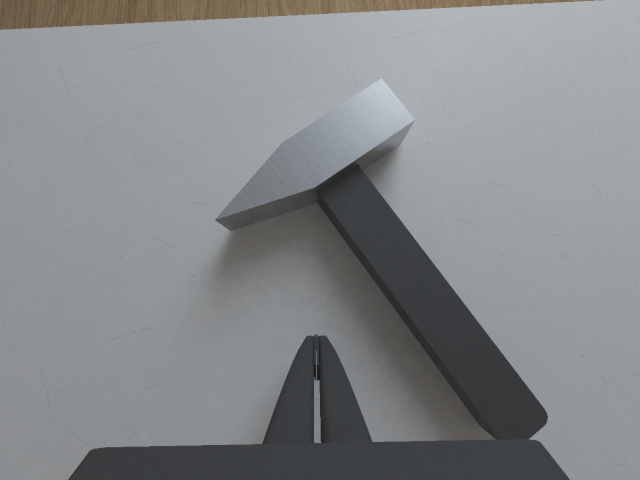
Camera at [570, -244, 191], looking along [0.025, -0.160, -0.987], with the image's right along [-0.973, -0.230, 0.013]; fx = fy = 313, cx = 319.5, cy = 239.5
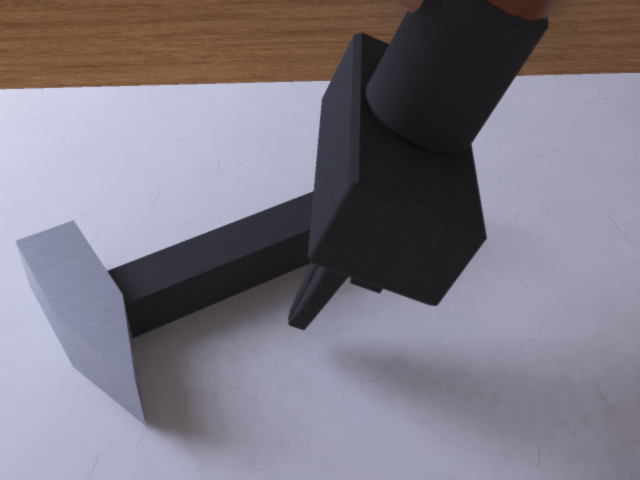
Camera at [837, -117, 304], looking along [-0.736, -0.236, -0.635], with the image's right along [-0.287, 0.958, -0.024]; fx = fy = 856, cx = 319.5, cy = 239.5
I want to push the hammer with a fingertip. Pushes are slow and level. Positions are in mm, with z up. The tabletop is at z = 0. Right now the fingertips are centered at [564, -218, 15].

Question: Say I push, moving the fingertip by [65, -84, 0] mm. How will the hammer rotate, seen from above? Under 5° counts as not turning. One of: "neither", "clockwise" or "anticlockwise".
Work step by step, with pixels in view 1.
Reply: The push goes from [316, 341] to [242, 170].
In view 1, it goes mostly up.
The center of mass is at [334, 168].
The push's line passes left of the center of mass.
Pushing up, left of the center of mass, turns it clockwise.
Answer: clockwise

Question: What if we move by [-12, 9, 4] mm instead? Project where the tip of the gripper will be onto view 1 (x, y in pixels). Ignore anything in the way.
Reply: [334, 365]
